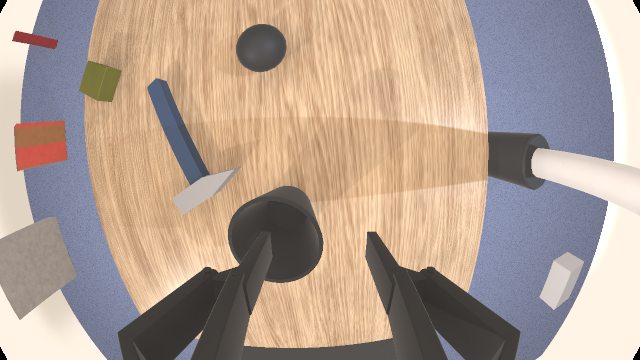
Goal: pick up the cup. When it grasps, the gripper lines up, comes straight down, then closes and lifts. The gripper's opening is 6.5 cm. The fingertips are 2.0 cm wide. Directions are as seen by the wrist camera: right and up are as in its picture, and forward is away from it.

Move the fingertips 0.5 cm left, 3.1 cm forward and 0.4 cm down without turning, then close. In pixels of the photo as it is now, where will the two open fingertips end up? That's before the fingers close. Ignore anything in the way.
(273, 239) and (352, 239)

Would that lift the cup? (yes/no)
yes
